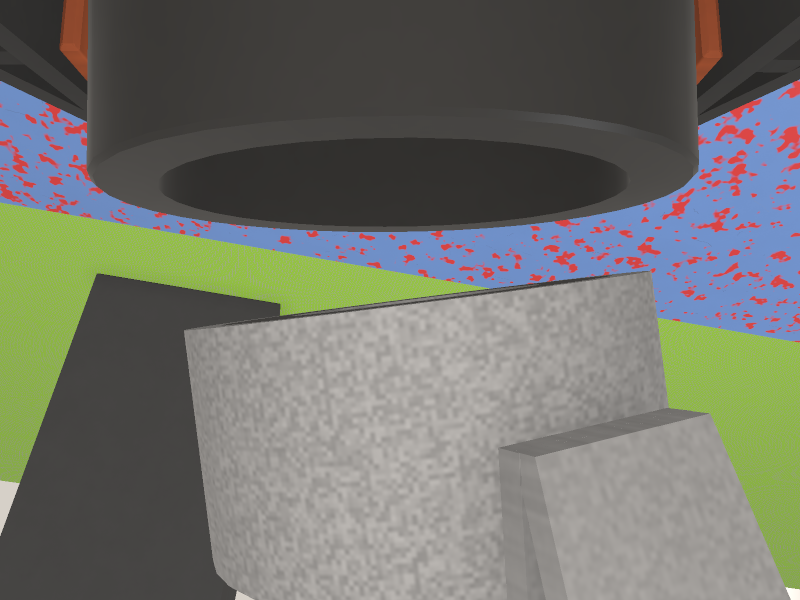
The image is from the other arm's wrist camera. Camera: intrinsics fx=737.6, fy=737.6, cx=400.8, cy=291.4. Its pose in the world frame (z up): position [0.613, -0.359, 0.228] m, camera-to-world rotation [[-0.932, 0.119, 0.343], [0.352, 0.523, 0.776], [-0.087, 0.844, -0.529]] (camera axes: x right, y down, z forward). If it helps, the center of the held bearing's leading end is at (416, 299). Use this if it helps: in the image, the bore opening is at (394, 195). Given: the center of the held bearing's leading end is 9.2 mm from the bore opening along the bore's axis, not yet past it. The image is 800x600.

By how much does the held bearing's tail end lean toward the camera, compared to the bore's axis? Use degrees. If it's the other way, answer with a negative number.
-3

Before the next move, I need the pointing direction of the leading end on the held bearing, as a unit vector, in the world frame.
[0.00, -0.56, -0.83]

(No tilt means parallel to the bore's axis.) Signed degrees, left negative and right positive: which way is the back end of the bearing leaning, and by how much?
+7°

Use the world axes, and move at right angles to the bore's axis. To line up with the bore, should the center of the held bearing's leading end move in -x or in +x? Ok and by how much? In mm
1.9 mm +x
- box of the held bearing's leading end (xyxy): [184, 270, 649, 330]
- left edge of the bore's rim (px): (170, 198)
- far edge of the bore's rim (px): (397, 226)
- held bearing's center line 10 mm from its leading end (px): (430, 415)
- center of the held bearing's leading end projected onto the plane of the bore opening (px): (414, 194)
